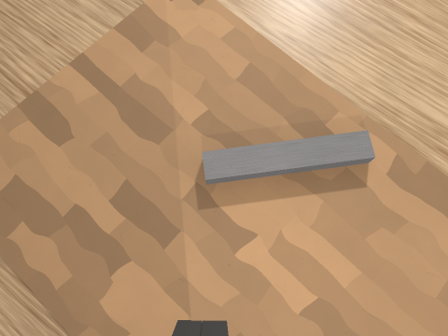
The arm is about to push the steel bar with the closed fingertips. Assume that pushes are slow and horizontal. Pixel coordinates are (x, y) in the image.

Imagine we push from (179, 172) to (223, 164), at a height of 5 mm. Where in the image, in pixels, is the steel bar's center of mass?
(286, 157)

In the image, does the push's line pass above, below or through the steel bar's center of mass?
Through it

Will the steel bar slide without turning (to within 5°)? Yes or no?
Yes
